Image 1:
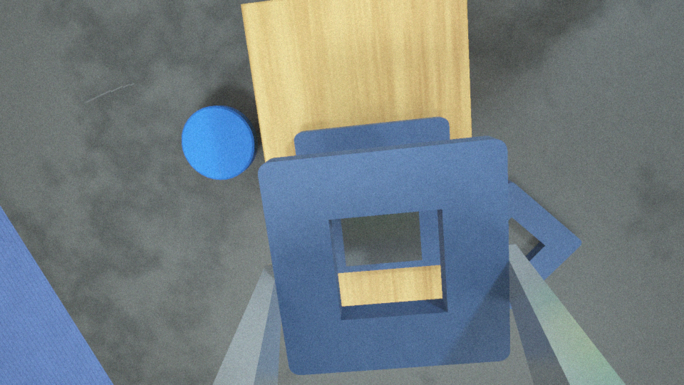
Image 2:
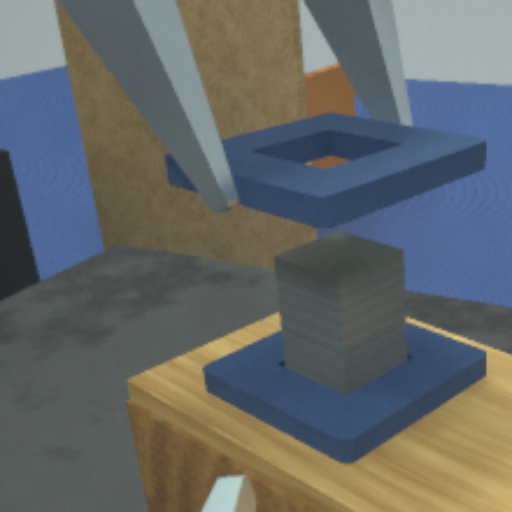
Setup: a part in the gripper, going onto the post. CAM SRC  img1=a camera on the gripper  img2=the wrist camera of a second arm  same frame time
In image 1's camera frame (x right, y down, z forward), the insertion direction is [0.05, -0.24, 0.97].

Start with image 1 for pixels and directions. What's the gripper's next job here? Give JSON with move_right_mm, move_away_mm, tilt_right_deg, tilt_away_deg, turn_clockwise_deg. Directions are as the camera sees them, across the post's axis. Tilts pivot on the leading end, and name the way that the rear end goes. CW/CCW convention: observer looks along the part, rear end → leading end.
{"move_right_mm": -0.8, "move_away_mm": -1.0, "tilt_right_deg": 0, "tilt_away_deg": 0, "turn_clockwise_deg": 0}
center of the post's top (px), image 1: (380, 227)
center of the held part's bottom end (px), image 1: (387, 255)
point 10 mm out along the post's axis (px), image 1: (382, 238)
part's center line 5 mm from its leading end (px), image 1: (388, 263)
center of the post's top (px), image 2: (339, 252)
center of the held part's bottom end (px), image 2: (329, 175)
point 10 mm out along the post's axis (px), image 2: (336, 216)
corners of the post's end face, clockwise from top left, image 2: (273, 255), (339, 230), (403, 249), (338, 278)
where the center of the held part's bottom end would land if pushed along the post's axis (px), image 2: (334, 252)
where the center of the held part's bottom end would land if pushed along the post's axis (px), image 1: (383, 229)
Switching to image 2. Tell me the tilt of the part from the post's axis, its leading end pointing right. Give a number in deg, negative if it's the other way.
1
